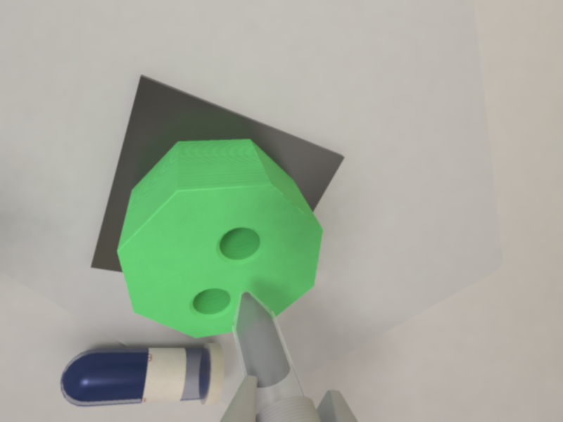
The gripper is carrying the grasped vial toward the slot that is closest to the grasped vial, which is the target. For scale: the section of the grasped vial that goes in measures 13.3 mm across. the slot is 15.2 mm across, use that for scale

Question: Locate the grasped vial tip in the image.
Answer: [245, 293]

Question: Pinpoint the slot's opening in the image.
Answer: [240, 246]

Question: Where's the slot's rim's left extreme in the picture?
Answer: [220, 251]

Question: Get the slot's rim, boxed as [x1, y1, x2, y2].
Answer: [219, 229, 260, 262]

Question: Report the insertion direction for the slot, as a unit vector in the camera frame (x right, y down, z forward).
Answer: [-0.25, -0.54, 0.81]

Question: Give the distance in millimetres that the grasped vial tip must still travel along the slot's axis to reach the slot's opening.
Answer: 18 mm

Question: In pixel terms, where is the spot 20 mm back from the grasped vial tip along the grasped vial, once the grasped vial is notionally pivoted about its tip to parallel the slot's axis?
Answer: [256, 345]

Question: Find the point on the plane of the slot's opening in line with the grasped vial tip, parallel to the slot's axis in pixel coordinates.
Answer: [237, 258]

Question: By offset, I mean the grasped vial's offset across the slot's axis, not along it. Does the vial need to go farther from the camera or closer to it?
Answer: Closer to the camera, by 5 mm.

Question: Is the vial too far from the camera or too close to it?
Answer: Too far from the camera, by 5 mm.

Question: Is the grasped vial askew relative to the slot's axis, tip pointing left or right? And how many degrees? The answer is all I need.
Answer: 4 deg left

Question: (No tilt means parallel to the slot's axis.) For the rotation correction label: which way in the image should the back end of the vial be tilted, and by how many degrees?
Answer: Left, 4°
